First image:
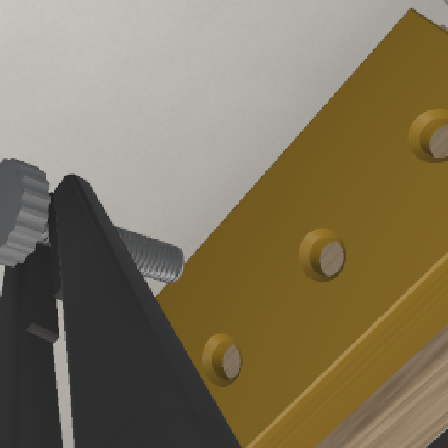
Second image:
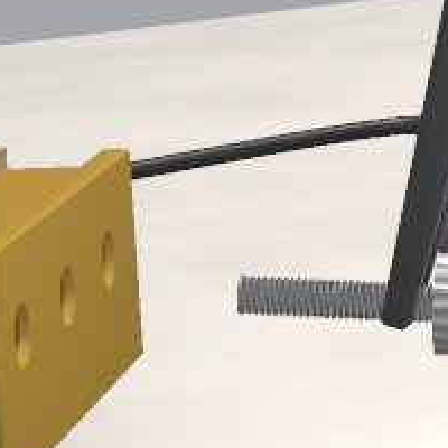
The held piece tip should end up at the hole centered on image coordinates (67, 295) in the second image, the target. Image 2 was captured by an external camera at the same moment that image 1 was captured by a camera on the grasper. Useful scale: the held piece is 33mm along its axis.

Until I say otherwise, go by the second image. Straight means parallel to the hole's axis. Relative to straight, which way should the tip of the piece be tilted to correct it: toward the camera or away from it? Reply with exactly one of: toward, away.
away
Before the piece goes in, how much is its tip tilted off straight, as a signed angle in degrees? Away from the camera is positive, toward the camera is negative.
-3°
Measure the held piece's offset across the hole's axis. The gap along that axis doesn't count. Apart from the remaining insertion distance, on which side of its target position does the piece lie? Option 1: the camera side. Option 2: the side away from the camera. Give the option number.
2
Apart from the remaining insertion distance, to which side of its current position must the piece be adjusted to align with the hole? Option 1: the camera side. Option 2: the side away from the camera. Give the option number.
1
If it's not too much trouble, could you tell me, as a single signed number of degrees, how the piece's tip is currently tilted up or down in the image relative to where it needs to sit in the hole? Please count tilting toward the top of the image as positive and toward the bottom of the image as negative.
+4°
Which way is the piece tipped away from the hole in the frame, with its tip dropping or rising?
rising
